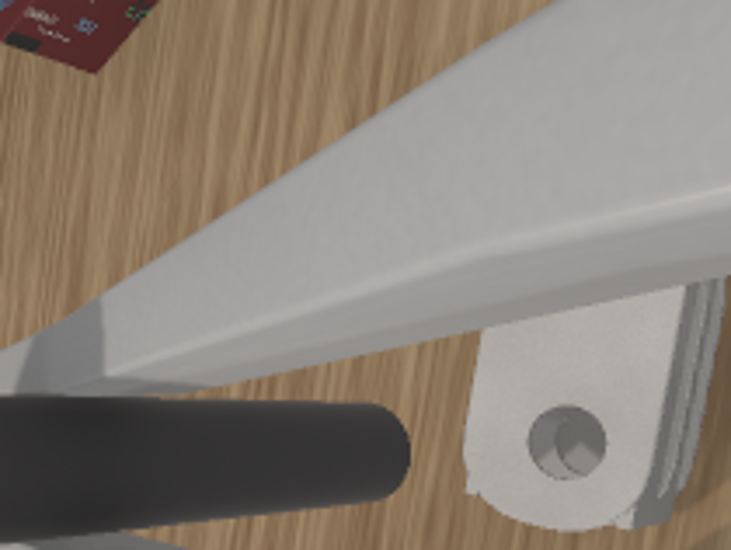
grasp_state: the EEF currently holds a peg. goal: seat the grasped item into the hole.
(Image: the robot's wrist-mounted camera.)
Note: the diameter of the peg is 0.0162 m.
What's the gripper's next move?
It's lined up and straight, so guide it straight in.
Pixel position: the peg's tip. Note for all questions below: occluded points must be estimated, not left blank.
x=363, y=452
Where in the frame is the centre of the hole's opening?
x=566, y=442
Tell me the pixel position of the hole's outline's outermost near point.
x=606, y=440
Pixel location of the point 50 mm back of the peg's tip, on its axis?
x=167, y=461
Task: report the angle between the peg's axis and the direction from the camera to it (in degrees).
28.5 degrees
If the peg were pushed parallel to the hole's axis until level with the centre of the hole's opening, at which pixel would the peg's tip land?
x=566, y=443
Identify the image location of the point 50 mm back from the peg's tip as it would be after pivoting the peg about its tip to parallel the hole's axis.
x=166, y=461
